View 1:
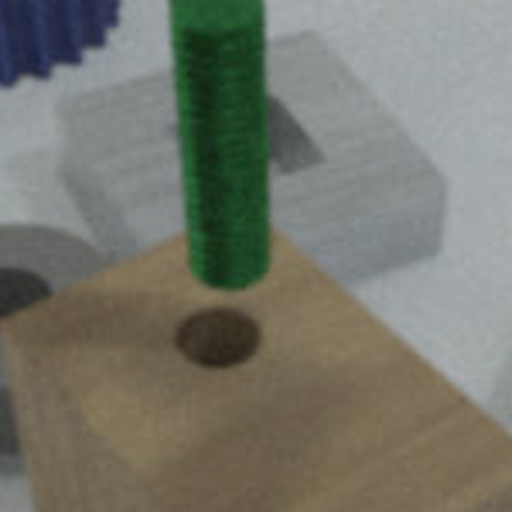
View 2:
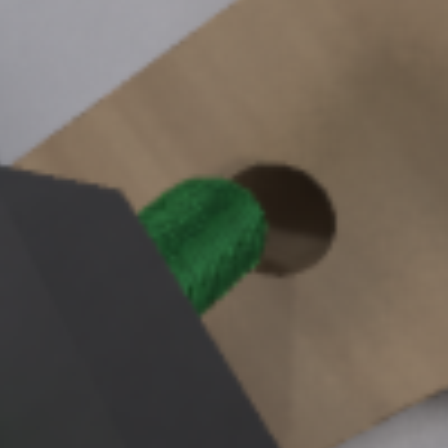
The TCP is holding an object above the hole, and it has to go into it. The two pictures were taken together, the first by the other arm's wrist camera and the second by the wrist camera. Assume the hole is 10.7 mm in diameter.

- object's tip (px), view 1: (230, 264)
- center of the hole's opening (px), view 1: (218, 337)
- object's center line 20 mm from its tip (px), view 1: (223, 128)
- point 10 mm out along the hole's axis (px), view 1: (215, 276)
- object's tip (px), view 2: (210, 228)
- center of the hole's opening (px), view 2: (274, 220)
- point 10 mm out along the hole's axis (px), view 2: (236, 248)
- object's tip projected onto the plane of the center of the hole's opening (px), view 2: (248, 201)
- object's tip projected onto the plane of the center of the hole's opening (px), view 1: (232, 324)
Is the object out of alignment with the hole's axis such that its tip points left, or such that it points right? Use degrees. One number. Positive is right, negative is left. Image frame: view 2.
-2
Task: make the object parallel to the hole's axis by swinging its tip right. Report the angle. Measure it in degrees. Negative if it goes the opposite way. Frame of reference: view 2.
2
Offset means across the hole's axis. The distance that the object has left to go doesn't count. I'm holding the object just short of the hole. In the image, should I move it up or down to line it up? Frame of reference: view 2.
down
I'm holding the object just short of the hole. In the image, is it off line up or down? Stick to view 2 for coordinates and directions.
up
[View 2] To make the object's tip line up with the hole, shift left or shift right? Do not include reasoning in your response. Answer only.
right
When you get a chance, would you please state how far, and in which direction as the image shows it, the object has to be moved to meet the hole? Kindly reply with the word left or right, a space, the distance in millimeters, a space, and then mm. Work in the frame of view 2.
right 2 mm
